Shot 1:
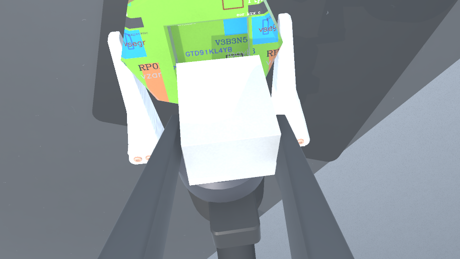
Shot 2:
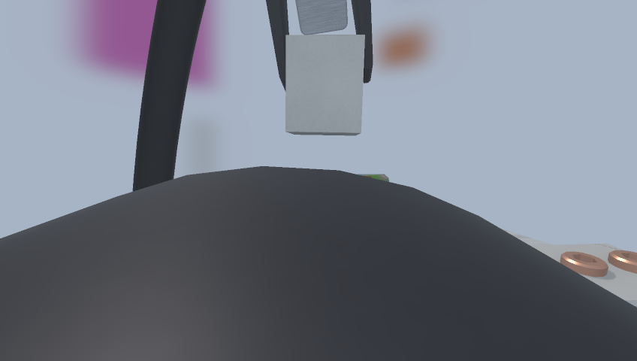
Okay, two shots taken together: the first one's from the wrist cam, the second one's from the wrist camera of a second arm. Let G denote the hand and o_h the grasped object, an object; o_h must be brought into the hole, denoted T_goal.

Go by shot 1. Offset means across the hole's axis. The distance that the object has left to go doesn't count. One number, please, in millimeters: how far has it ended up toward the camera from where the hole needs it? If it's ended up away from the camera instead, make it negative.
-2 mm
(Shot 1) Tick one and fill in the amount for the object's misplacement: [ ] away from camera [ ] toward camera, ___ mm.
Away from camera, 2 mm
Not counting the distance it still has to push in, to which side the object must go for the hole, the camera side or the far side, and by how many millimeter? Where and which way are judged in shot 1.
To the camera side, 2 mm.
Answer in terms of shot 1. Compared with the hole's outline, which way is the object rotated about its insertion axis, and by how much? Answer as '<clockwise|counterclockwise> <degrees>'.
clockwise 3.1
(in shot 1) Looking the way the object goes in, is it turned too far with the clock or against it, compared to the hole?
With it
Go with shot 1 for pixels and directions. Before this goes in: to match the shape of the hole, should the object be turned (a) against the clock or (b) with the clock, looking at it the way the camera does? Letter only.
a
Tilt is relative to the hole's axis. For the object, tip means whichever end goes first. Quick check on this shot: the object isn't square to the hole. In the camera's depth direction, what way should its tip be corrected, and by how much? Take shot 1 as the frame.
Away from the camera, 5.2°
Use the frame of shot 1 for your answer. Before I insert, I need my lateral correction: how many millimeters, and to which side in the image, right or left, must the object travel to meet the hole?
2 mm, left
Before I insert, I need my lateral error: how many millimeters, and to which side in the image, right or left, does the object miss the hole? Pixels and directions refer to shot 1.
2 mm, right
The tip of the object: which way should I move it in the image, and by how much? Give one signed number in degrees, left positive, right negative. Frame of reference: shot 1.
-3.2°
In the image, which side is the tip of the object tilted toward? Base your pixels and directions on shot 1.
Left
